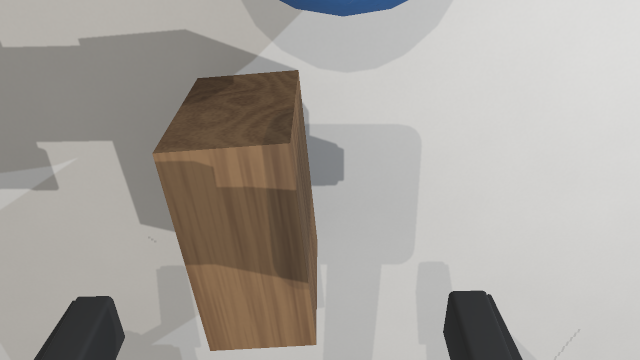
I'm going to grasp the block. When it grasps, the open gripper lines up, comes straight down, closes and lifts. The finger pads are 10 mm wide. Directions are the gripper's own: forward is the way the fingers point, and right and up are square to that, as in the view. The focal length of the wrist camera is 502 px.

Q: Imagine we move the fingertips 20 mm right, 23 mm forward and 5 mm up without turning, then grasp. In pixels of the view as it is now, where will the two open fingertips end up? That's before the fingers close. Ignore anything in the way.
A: [227, 232] and [508, 228]

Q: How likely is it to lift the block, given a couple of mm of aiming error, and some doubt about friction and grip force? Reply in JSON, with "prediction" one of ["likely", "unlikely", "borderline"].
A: {"prediction": "unlikely"}
